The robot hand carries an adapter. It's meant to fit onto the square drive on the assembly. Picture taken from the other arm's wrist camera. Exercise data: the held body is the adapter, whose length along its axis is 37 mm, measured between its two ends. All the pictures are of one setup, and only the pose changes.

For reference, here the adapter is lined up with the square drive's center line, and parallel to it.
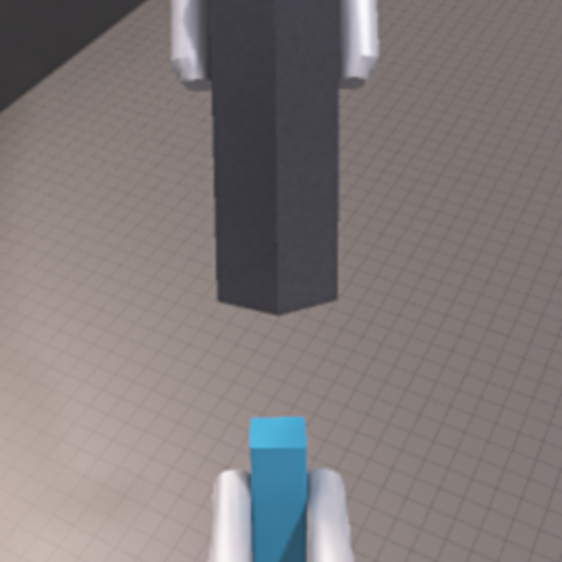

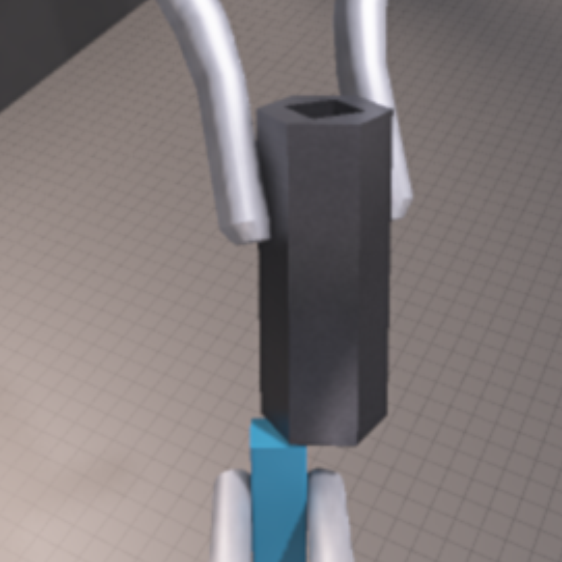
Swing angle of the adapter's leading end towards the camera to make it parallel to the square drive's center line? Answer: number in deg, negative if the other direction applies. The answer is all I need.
0

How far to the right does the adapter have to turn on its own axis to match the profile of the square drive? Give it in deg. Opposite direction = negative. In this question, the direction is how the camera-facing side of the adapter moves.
-26
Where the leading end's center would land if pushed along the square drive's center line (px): (323, 417)

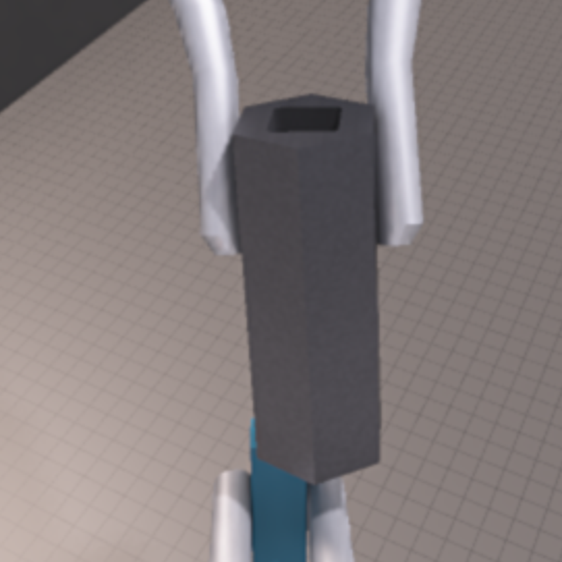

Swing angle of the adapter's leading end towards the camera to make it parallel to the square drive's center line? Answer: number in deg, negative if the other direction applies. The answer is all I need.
+6

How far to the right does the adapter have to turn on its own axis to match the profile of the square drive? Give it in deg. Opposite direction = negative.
+8
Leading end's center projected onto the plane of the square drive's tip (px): (320, 460)

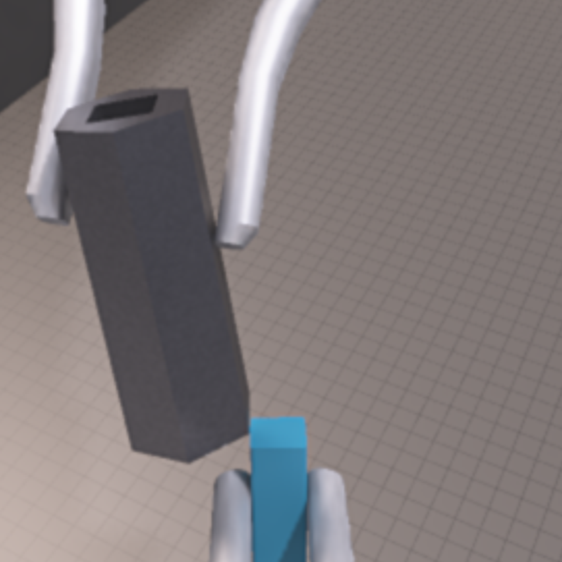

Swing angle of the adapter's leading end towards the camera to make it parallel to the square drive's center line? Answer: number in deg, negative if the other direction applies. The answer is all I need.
+3

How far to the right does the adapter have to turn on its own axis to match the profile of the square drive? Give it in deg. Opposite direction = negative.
0
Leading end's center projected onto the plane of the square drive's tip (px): (193, 446)

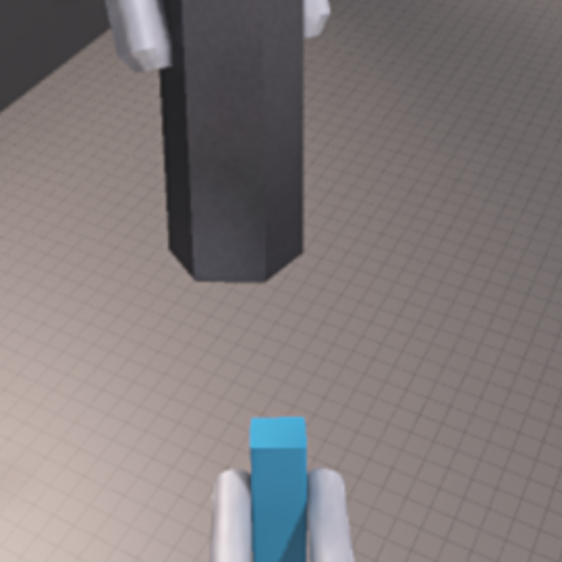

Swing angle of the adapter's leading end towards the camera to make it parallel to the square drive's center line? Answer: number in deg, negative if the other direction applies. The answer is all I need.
+7

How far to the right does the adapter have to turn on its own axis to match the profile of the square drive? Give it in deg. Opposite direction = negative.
-26
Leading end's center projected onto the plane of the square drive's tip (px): (239, 429)

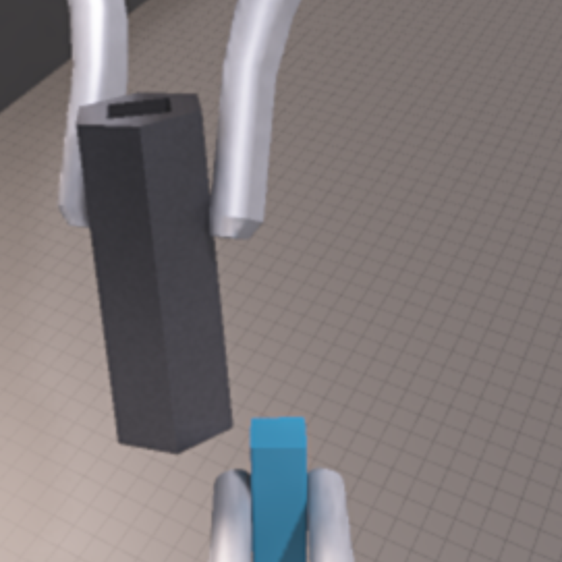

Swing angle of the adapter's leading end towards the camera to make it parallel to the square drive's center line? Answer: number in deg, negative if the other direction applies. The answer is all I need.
+1

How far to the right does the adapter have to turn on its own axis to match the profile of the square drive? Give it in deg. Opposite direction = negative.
-7
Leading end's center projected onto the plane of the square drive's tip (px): (175, 429)

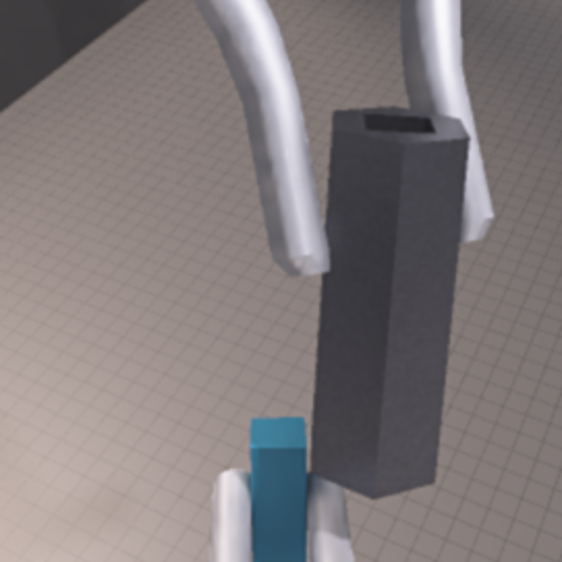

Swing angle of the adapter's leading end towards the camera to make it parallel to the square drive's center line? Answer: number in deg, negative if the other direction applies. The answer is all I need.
0

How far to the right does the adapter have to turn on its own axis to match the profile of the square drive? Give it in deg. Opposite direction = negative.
+4
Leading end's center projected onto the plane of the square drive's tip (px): (370, 469)

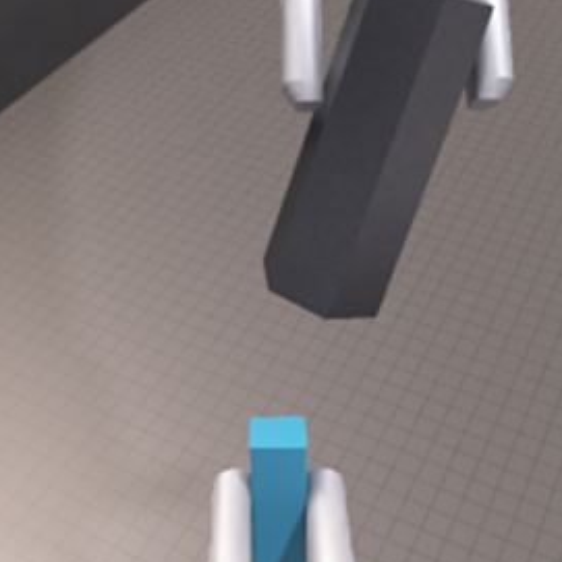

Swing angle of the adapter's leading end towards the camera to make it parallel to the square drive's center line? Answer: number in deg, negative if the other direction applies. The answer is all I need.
+1

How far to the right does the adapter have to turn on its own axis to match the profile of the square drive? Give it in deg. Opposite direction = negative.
-4
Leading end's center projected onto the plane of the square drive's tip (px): (317, 411)
